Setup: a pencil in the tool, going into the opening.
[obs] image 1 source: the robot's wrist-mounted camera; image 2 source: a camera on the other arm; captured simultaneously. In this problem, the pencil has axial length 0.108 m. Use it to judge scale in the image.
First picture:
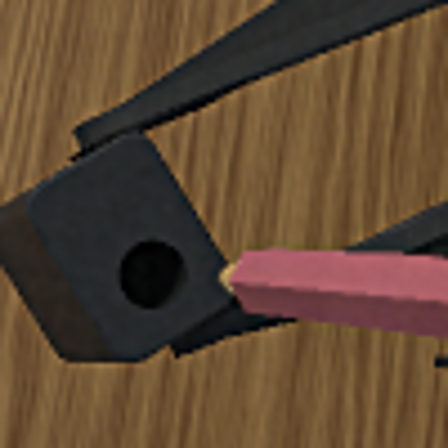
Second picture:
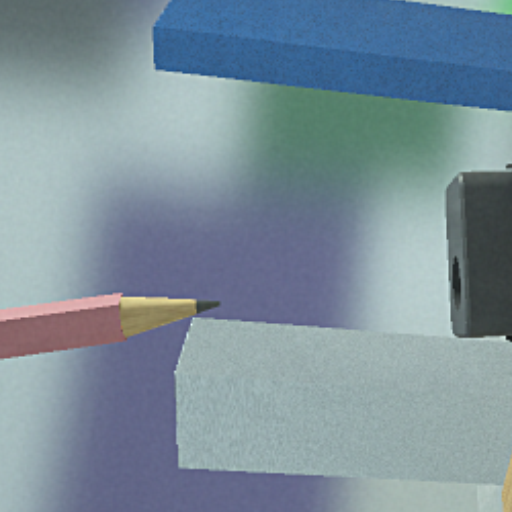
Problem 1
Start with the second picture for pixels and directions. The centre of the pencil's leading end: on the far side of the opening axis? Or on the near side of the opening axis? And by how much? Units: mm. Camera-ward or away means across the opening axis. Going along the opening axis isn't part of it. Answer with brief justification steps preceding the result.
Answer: Leading end at (220, 303), opening at (456, 283)
Gap along the axis ≈ 44.1 mm
Pushed straight in, it lands at (456, 291)
Its miss has a component of 1.0 px to the far side
Scale that way ≈ 0.72 px/mm
Offset = 1.0 / 0.72 = 1.4 mm
So: Far side, 1.4 mm
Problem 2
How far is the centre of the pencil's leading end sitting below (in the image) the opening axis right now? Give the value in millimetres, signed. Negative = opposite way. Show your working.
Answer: Leading end at (220, 303), opening at (456, 283)
Gap along the axis ≈ 44.1 mm
Pushed straight in, it lands at (456, 291)
Its miss has a component of 7.9 px toward the bottom of the picture
Scale that way ≈ 5.18 px/mm
Offset = 7.9 / 5.18 = 1.5 mm
So: 1.5
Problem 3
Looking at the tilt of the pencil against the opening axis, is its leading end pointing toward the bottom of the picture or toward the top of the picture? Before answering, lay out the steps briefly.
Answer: Leading end at (220, 303)
30 mm back along its center line: (45, 328)
If it were straight, that would be at (45, 312)
The difference has a component of 15.9 px toward the bottom of the picture
At about 5.65 px/mm, that's 15.9 / 5.65 = 2.8 mm
Its rear end leans asin(2.8 / 30) = 5° that way, so its leading end points toward the top of the picture
So: Up
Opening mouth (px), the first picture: (153, 275)
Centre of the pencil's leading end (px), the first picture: (219, 276)
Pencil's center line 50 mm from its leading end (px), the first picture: (365, 289)
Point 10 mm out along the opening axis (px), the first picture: (167, 272)
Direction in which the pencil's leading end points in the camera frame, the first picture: [-0.40, 0.02, 0.92]
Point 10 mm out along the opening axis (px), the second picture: (404, 286)
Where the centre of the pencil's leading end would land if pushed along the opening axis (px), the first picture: (150, 288)
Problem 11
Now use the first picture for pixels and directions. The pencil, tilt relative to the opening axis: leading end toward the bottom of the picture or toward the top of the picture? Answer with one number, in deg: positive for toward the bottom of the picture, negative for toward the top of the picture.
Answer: -4
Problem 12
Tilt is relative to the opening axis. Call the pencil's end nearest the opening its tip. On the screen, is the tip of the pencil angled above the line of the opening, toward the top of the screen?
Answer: Yes
